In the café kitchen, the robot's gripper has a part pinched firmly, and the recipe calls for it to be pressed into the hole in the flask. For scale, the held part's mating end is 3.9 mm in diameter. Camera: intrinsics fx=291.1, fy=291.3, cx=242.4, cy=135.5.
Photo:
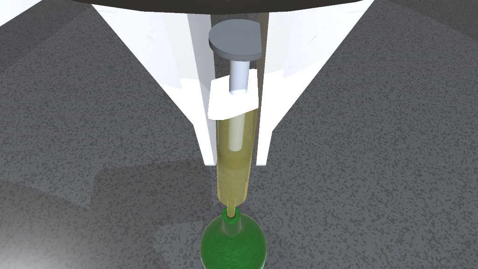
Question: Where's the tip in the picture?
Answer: (230, 214)
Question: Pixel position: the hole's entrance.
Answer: (231, 214)
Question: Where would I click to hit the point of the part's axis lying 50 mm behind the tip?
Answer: (235, 142)
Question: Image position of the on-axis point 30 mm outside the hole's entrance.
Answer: (228, 181)
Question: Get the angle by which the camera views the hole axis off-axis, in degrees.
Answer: 24°
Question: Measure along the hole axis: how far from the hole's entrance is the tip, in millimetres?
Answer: 7.9 mm
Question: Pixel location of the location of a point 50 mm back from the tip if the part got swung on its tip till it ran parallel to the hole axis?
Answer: (225, 145)
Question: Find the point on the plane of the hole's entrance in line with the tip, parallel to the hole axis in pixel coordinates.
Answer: (231, 221)
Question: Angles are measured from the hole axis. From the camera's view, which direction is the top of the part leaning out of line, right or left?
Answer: Right
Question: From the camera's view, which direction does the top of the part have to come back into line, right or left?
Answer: Left
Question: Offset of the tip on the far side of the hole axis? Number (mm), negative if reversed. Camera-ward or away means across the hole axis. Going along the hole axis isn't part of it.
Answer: -3.4
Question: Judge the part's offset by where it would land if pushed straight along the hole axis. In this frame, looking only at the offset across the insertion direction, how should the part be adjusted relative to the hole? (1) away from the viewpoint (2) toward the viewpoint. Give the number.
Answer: 1
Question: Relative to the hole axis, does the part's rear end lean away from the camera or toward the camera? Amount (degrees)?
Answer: Away, 1°
